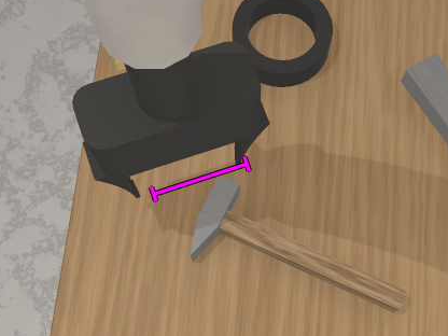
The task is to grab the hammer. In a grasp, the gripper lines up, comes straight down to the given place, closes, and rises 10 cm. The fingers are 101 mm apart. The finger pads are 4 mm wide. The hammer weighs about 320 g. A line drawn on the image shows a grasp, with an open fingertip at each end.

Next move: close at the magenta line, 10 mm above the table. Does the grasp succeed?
No
